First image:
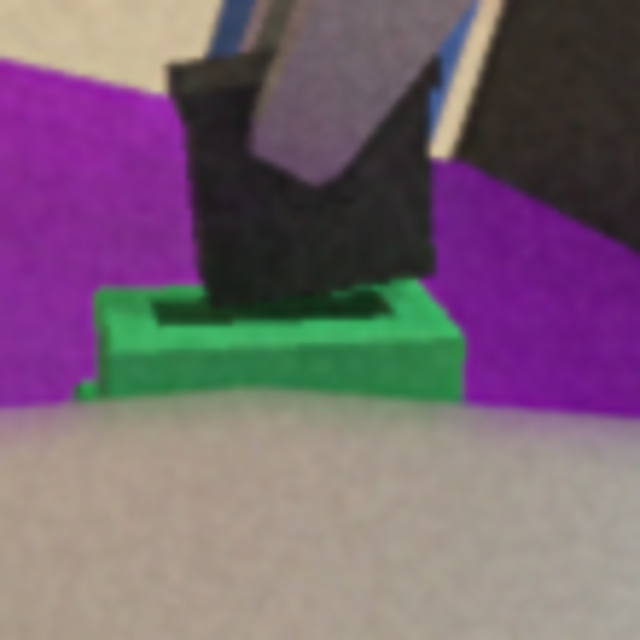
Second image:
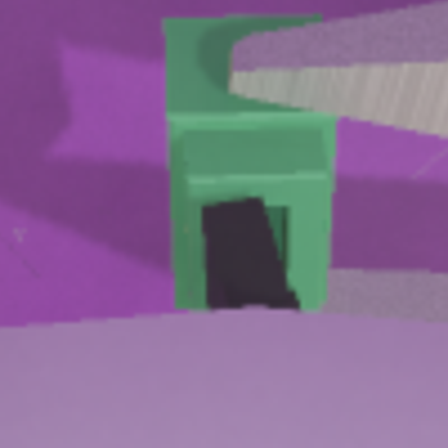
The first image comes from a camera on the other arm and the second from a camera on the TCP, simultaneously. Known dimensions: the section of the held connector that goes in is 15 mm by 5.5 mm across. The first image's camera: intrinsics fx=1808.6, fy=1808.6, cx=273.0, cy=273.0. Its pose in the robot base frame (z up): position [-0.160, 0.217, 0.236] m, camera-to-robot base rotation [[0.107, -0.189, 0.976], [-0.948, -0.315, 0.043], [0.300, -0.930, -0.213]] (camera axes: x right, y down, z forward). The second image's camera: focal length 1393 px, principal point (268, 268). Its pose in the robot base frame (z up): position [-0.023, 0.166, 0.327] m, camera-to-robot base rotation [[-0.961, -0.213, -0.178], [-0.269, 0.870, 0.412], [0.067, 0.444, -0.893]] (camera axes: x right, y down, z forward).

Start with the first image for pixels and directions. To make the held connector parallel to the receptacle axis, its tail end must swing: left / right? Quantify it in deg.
right, 4 degrees
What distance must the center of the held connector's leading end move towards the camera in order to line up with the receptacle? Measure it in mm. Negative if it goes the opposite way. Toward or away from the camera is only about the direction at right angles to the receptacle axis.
+2.8
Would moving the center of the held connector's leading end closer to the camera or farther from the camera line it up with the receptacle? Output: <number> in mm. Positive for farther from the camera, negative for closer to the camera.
-2.8
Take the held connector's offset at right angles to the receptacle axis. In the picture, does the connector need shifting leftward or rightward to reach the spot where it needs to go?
It needs shifting leftward.
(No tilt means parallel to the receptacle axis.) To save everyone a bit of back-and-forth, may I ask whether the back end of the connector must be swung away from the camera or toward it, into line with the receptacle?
Away
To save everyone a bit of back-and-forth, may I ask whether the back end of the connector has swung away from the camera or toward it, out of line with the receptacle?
Toward
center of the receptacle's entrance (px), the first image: (272, 308)
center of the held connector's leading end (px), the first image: (315, 278)
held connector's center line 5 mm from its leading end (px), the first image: (310, 209)
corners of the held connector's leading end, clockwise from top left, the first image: (197, 277), (413, 245), (436, 278), (210, 313)
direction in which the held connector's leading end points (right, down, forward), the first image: [0.07, 0.90, 0.43]
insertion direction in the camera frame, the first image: [-0.01, 0.96, 0.27]
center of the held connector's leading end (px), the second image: (232, 253)
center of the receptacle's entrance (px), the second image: (256, 268)
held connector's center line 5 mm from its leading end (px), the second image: (244, 294)
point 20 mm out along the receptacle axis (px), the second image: (271, 431)
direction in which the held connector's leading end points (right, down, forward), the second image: [-0.22, -0.75, 0.63]
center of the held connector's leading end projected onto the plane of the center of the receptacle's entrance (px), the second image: (232, 244)
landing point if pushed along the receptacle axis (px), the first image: (315, 296)
